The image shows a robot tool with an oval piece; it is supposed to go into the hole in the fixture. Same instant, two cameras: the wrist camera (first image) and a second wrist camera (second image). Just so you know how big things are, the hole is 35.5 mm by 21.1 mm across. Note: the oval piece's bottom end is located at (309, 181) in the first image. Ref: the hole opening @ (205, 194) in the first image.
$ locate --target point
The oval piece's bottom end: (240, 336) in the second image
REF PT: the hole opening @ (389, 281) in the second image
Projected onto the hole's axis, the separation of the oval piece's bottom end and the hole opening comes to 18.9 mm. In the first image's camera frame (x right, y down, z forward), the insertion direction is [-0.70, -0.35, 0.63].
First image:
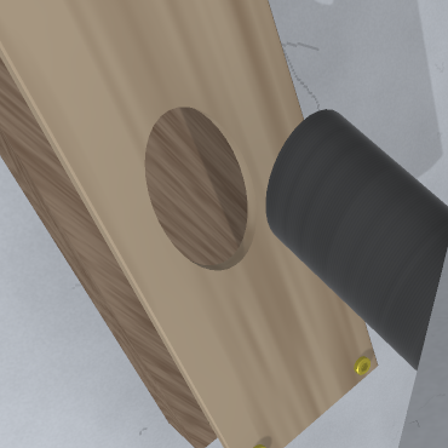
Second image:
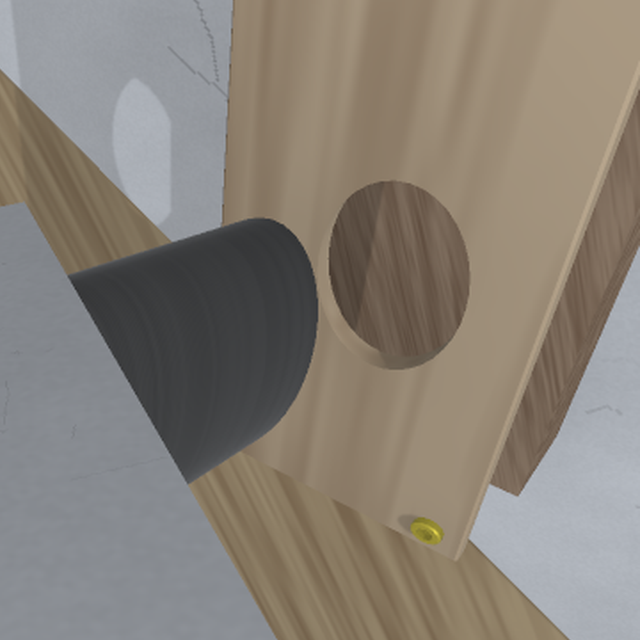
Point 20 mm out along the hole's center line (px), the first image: (265, 224)
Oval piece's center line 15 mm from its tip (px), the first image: (366, 233)
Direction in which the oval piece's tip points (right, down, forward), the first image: [-0.71, -0.66, 0.26]
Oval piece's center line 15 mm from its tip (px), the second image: (189, 361)
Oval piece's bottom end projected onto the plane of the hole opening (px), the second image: (308, 260)
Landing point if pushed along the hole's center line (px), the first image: (250, 157)
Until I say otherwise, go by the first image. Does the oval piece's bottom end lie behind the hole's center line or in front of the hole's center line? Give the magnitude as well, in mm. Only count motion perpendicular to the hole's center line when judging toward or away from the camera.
6 mm behind
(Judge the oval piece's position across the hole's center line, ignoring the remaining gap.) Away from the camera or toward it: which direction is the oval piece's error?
Away from the camera.
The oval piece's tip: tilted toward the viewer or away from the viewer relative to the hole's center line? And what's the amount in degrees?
22° toward
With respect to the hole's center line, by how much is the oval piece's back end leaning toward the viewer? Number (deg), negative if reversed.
-22
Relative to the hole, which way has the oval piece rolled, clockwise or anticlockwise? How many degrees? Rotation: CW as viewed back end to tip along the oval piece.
4° anticlockwise
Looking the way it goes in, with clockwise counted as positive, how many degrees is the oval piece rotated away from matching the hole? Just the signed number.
-4
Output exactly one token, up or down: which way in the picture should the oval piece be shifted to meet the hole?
down
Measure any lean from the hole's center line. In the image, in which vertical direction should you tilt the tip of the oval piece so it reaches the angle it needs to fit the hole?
Down
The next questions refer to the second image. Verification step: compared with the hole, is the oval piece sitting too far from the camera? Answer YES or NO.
YES
